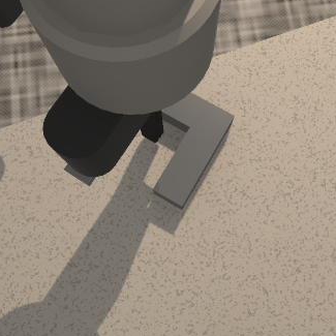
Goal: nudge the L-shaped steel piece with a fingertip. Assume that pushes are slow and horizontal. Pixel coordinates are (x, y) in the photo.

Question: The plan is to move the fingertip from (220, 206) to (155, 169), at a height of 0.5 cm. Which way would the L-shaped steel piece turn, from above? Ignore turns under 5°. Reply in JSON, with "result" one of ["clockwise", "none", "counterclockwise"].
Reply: {"result": "clockwise"}
